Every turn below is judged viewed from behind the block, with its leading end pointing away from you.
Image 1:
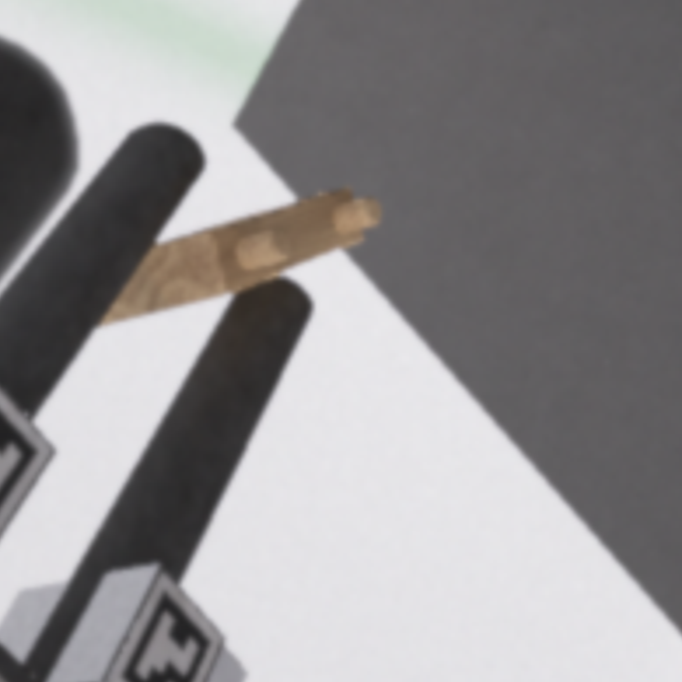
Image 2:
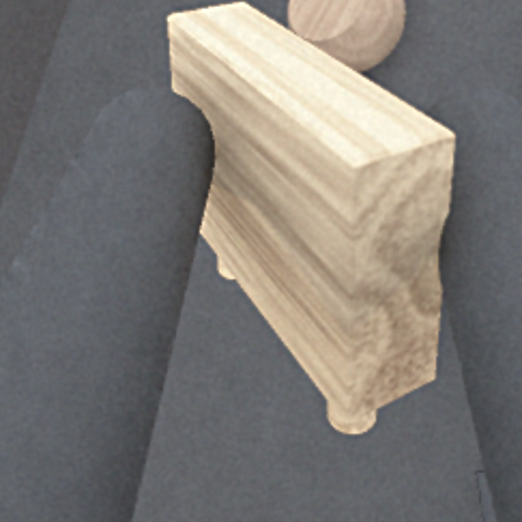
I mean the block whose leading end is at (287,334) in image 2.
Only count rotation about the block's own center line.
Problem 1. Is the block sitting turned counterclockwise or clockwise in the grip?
counterclockwise
